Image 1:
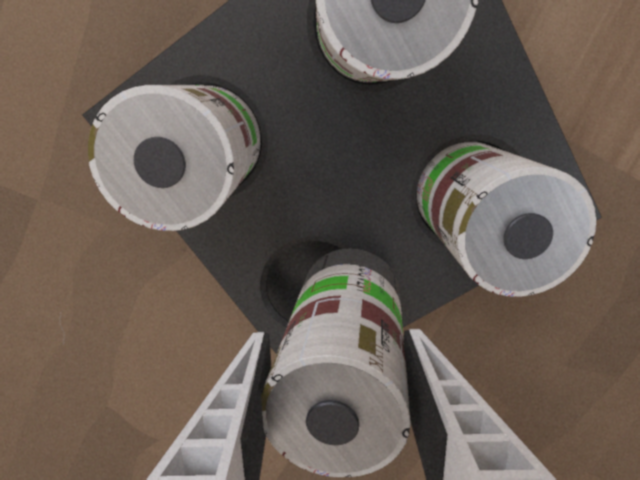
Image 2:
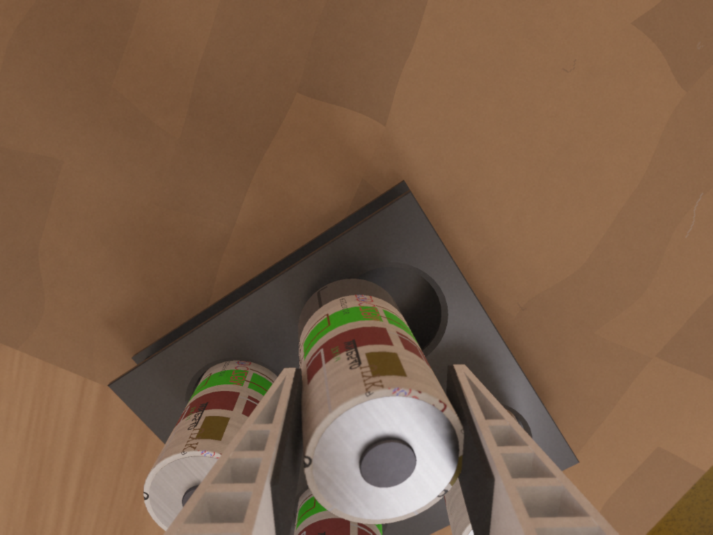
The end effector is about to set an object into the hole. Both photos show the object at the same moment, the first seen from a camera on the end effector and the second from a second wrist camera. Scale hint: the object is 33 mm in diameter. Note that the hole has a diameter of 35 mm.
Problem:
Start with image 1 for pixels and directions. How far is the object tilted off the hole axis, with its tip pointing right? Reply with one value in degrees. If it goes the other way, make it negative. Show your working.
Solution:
Tip at [351, 292]
50 mm back along its center line: [337, 387]
If it were straight, that would be at [365, 386]
The difference has a component of 28.2 px left
At about 4.19 px/mm, that's 28.2 / 4.19 = 6.7 mm
Its tail end leans asin(6.7 / 50) = 8° that way, so its tip points right
So: 8
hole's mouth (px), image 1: [314, 287]
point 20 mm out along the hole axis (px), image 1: [313, 315]
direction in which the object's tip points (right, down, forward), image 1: [0.13, -0.34, 0.93]
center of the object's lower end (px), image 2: [349, 326]
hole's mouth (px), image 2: [389, 318]
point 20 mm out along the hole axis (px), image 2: [393, 348]
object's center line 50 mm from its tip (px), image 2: [377, 425]
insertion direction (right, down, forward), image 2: [0.00, -0.33, 0.94]
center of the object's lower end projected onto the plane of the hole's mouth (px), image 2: [350, 319]
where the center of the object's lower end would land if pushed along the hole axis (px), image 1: [350, 286]
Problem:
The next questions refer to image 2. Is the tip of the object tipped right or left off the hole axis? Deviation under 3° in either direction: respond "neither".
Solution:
left
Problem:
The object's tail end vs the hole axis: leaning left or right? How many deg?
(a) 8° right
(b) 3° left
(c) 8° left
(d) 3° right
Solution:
a
